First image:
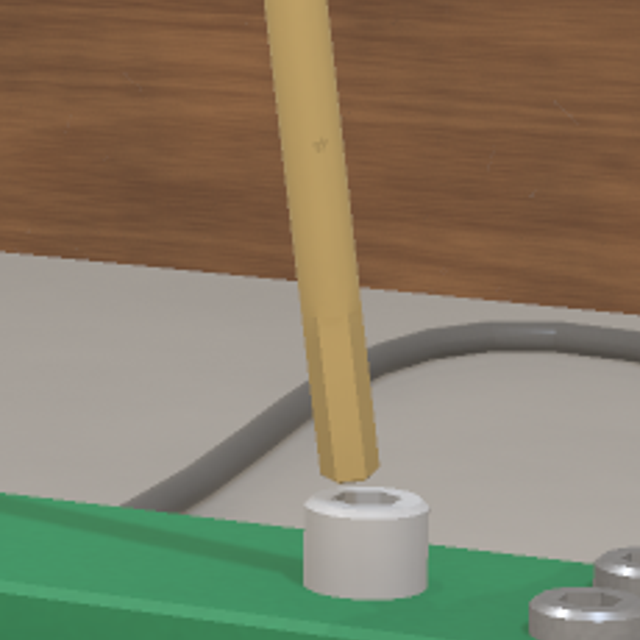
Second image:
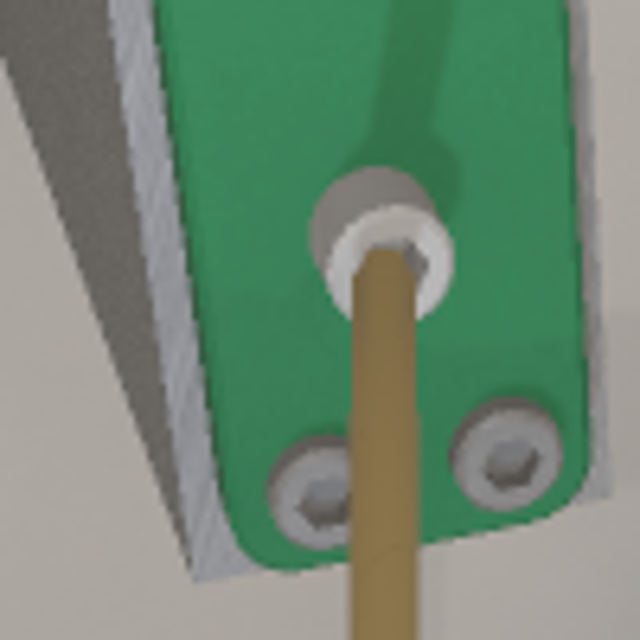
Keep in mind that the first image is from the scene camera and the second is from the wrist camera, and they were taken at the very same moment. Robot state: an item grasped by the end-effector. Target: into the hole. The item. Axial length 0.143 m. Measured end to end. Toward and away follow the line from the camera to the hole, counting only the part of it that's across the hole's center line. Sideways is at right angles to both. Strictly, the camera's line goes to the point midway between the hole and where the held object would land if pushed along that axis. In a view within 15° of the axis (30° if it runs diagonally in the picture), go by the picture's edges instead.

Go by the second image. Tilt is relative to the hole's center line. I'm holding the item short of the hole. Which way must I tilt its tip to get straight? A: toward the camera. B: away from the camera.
A
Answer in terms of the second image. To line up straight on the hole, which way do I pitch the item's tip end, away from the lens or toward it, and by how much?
Toward the lens, 7.0°
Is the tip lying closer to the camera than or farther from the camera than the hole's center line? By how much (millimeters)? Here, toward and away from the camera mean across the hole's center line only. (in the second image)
Closer, 1 mm
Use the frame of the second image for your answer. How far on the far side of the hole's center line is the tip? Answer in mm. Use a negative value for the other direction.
-1
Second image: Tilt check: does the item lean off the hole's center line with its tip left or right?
Right
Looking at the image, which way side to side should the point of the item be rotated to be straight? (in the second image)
Left
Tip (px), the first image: (350, 473)
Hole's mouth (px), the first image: (367, 498)
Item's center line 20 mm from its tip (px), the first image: (311, 133)
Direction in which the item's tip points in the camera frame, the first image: [0.16, 0.92, 0.36]
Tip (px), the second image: (384, 275)
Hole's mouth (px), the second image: (393, 272)
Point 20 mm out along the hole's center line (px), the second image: (487, 464)
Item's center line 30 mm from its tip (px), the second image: (384, 570)
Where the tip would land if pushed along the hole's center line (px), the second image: (377, 262)
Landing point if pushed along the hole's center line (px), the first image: (349, 499)
